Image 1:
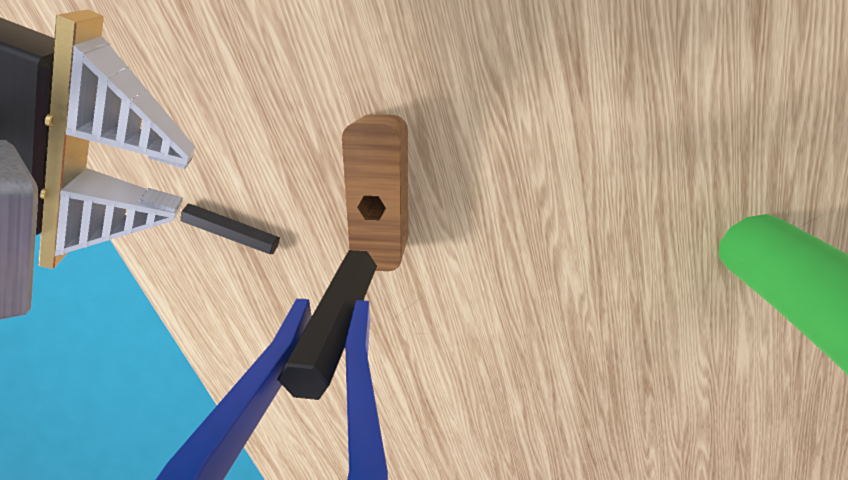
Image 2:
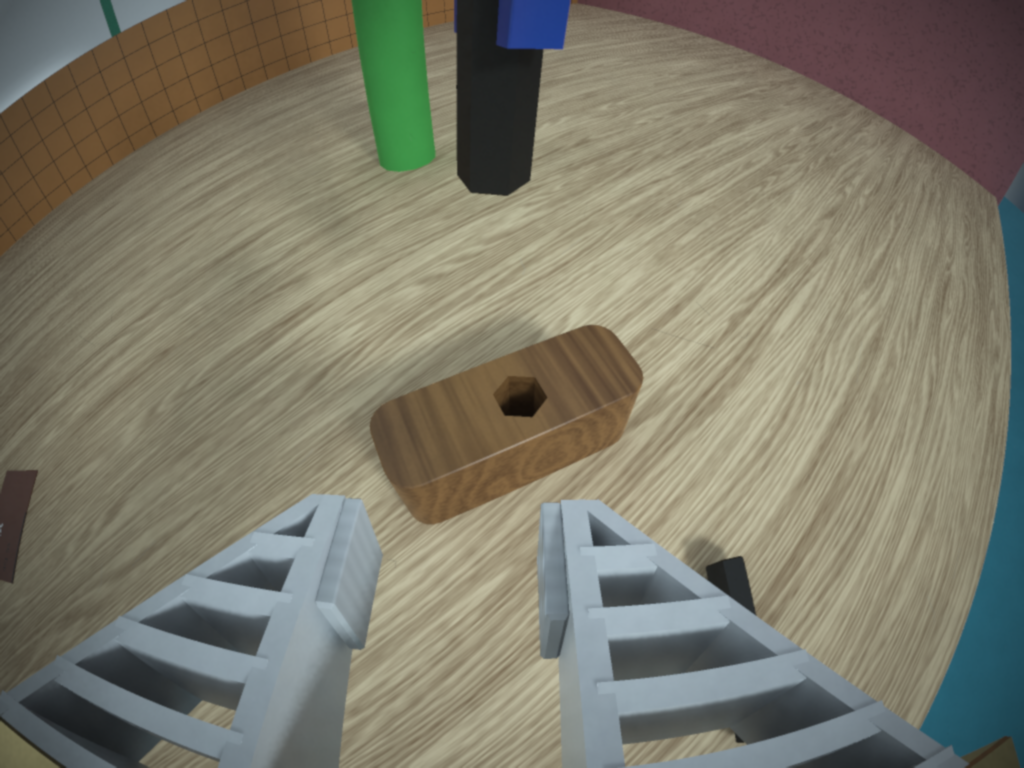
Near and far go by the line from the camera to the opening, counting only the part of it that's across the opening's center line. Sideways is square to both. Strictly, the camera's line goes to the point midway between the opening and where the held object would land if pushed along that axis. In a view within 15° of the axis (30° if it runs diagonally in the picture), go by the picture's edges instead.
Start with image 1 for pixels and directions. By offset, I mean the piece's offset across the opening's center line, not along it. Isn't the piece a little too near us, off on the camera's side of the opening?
Yes

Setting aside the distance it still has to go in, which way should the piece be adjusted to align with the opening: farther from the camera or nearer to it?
Farther

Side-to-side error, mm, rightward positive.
9 mm

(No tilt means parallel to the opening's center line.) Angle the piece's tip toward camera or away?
away

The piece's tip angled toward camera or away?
toward
